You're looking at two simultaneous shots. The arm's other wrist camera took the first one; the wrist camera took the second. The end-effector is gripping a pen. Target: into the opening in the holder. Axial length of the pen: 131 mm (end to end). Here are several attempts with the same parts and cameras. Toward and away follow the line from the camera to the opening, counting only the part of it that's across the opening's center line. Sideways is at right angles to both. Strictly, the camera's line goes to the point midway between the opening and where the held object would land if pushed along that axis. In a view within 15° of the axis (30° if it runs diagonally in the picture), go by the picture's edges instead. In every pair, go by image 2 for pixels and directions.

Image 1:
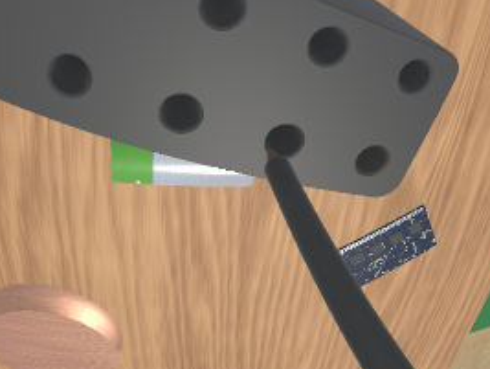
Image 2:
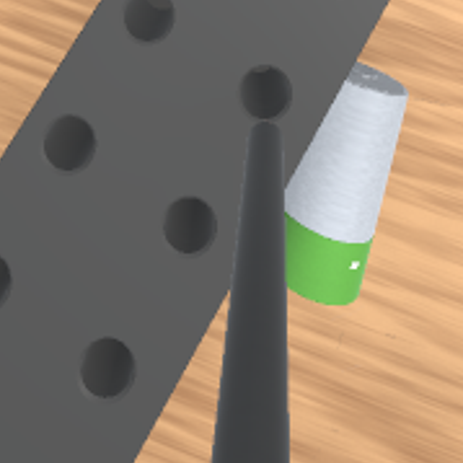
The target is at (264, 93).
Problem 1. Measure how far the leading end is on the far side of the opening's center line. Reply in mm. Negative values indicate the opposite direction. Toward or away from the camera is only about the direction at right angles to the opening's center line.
6
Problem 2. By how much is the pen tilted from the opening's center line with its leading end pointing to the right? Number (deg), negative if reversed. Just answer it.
4
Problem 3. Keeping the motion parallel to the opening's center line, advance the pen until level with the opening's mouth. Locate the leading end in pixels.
(266, 118)

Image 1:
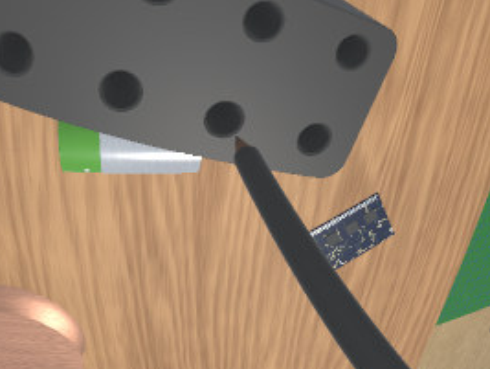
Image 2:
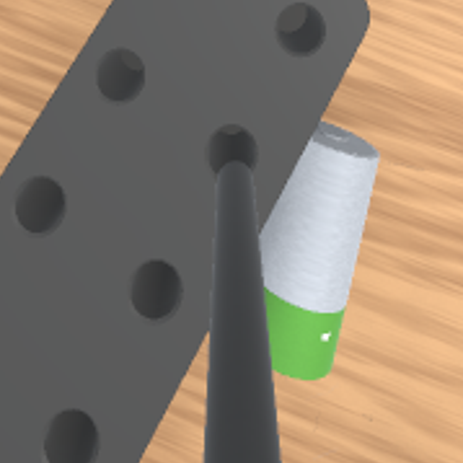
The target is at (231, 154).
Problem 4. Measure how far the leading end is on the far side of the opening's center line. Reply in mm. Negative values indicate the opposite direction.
-1
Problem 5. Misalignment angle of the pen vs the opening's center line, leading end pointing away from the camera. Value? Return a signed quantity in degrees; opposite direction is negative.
0
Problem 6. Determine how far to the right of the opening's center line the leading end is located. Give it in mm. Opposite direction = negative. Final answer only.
1
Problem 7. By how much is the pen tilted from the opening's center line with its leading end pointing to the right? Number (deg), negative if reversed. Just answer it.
0
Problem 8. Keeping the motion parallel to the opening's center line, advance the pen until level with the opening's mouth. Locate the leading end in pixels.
(234, 148)

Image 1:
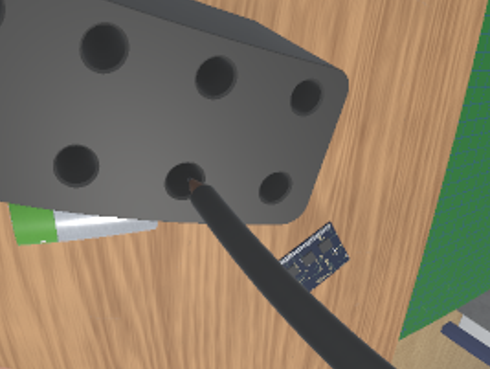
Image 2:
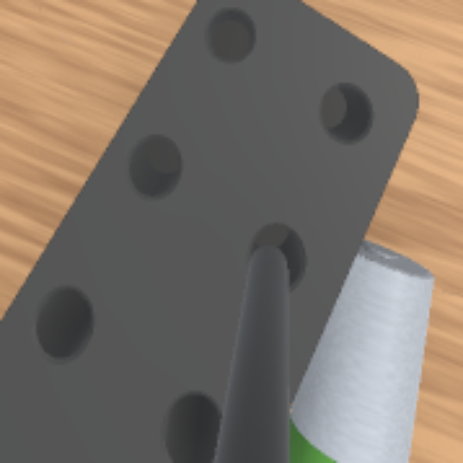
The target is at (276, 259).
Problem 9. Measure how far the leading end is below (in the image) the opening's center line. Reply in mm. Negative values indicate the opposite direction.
-1
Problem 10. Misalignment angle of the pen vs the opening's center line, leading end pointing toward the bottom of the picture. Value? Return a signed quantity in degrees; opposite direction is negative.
0
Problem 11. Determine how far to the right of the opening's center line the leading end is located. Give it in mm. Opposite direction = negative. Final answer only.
-2
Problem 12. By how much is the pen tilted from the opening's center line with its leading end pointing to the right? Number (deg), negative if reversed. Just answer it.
4
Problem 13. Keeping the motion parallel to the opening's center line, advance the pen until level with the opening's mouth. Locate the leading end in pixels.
(269, 251)

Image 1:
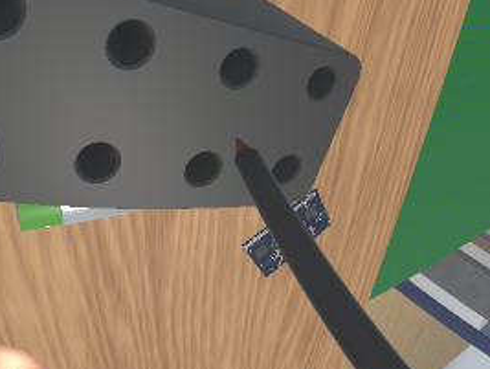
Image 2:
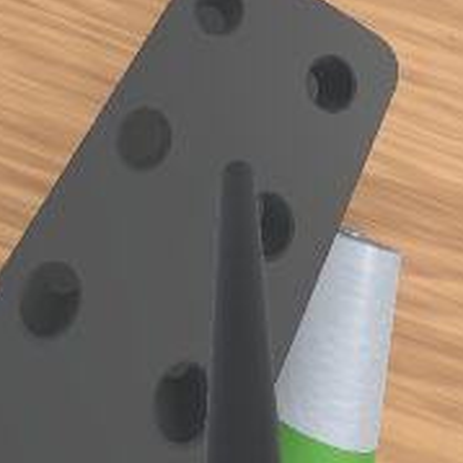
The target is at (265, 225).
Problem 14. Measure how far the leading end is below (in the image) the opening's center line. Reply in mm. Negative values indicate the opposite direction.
-13
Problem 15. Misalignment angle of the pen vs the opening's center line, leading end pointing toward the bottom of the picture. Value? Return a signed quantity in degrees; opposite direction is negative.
-14
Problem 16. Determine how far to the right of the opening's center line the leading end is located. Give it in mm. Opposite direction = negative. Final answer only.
-7
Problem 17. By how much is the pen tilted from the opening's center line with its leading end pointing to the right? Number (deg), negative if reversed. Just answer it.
7
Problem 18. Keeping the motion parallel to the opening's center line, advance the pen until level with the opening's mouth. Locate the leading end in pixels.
(236, 162)

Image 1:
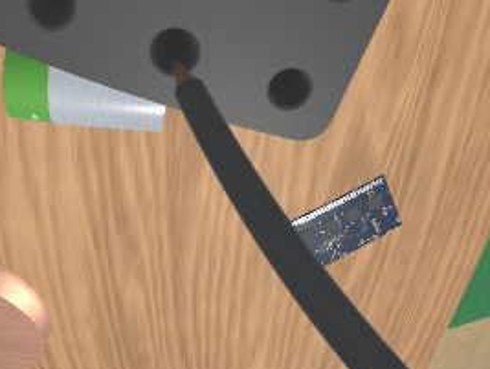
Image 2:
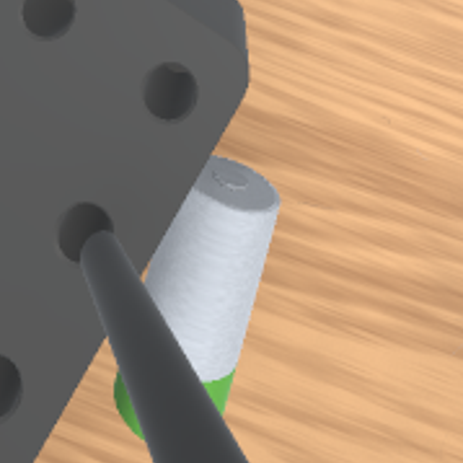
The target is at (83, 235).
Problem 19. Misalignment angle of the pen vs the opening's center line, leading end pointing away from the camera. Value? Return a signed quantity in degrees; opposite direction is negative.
18
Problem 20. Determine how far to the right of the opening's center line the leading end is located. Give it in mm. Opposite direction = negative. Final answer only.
2
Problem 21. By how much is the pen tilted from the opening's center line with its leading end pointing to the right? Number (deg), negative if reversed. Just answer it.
-13
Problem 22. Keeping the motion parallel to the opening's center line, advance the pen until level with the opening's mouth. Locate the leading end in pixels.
(92, 237)

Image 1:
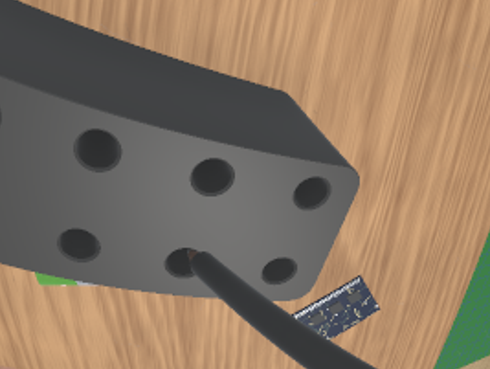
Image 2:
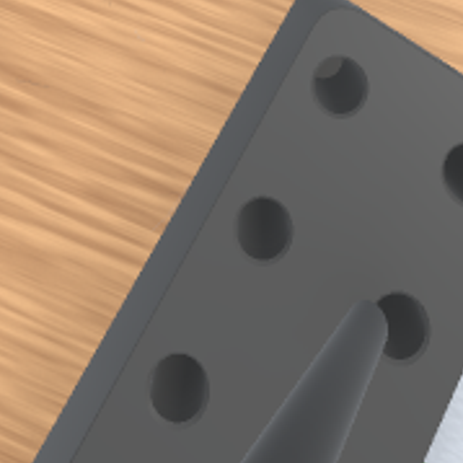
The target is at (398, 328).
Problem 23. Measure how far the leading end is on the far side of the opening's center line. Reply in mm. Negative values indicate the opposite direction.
-5
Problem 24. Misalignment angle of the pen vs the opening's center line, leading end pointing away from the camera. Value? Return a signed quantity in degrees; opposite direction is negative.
21
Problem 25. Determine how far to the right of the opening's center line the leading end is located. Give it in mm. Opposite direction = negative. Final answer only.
-4
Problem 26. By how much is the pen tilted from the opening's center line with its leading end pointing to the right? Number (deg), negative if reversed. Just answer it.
10
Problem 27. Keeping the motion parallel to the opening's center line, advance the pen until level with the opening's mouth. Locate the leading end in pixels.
(373, 312)
